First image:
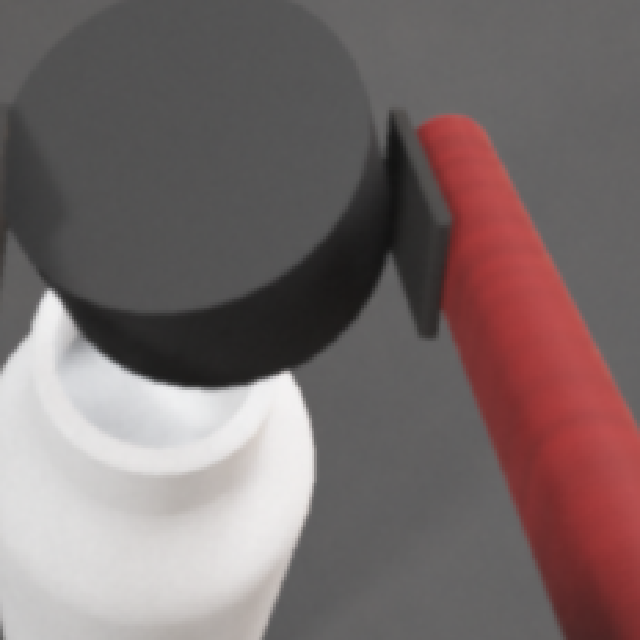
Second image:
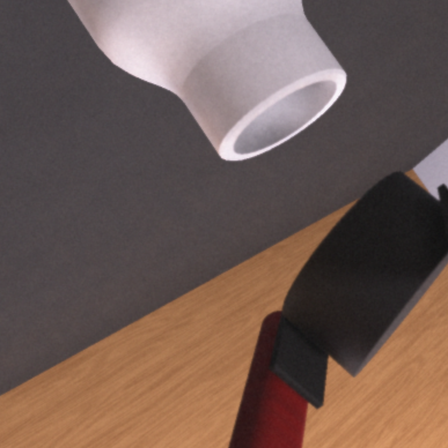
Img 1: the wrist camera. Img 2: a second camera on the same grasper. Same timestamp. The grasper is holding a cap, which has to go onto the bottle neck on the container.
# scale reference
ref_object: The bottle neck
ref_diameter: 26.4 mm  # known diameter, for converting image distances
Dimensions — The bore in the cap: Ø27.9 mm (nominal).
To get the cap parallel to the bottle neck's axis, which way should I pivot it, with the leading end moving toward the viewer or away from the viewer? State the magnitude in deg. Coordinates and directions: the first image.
Toward, 3 deg
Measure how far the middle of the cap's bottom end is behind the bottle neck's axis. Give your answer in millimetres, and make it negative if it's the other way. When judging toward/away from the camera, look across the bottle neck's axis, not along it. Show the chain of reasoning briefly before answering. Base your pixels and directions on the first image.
The first image: leading end at (218, 223), bottle neck at (156, 346)
The second image: leading end at (344, 242), bottle neck at (286, 118)
Let g be the gap along the axis, d the offset away from the first image's camera, and s the offset to the right in the first image
s ≈ 4.5 mm
In the first image it looks 11.5 mm out along the axis: 0.42 g + 0.91 d - 0.03 s = 11.5
In the second image it looks 23.6 mm out along the axis: 0.96 g + 0.28 d + 0.06 s = 23.6
Solving: g = 23.8 mm, d = 1.8 mm
So: +1.8
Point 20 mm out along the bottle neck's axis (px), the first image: (165, 253)
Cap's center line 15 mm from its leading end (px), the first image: (179, 138)
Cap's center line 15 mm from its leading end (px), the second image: (411, 297)
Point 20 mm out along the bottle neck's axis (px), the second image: (350, 210)
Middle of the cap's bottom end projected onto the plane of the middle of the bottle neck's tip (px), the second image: (270, 134)
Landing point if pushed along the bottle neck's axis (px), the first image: (200, 337)
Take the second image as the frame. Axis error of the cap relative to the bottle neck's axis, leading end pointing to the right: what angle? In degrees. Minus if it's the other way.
-16
